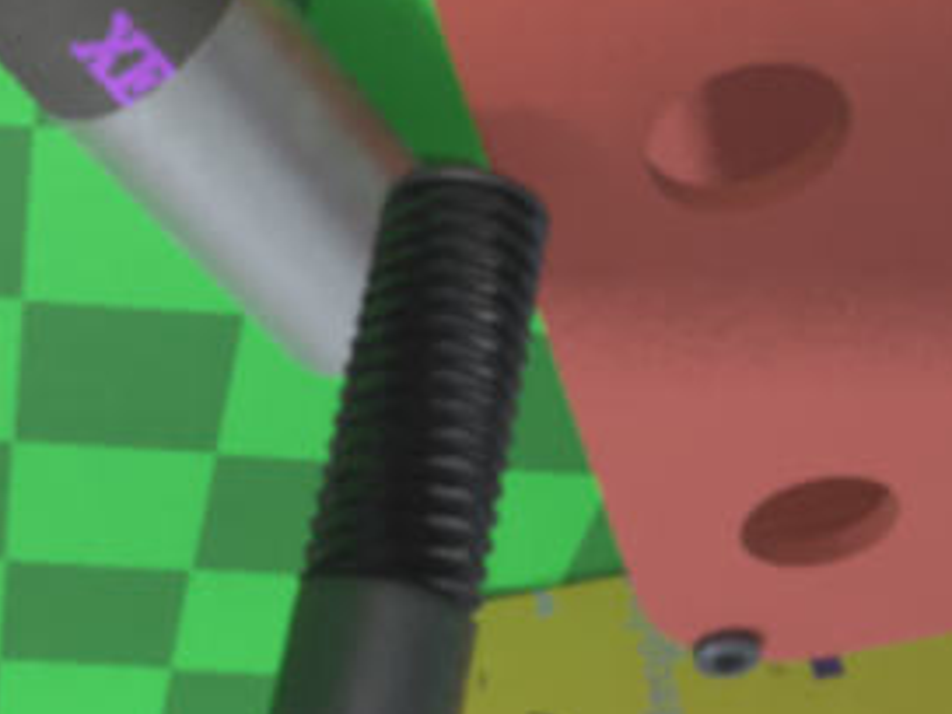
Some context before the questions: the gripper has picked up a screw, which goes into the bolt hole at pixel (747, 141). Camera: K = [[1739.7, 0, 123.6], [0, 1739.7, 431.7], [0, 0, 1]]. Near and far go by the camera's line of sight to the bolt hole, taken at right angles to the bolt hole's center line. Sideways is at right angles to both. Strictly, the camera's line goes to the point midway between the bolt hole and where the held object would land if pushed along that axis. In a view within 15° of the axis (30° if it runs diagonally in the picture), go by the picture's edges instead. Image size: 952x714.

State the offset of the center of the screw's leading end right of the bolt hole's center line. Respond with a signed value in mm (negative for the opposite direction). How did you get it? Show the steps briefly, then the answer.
Tip at (467, 208), bolt hole at (747, 141)
Gap along the axis ≈ 3.6 mm
Pushed straight in, it lands at (459, 166)
Its miss has a component of 285.7 px left
Scale that way ≈ 17.82 px/mm
Offset = 285.7 / 17.82 = 16.0 mm
=> -16.0
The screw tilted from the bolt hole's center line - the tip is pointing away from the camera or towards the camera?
Towards
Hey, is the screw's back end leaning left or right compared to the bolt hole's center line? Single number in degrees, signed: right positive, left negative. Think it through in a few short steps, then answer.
Tip at (467, 208)
30 mm back along its center line: (367, 703)
If it were straight, that would be at (546, 650)
The difference has a component of 203.2 px left
At about 20.38 px/mm, that's 203.2 / 20.38 = 10.0 mm
Its back end leans asin(10.0 / 30) = 19° that way, so its tip points right
=> -19
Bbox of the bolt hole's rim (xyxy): [647, 62, 851, 213]
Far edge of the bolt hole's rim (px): (759, 208)
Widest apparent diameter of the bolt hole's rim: 211 px
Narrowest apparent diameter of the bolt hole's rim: 140 px
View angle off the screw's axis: 59°
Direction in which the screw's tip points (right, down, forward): [0.24, -0.90, 0.37]
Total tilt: 22°
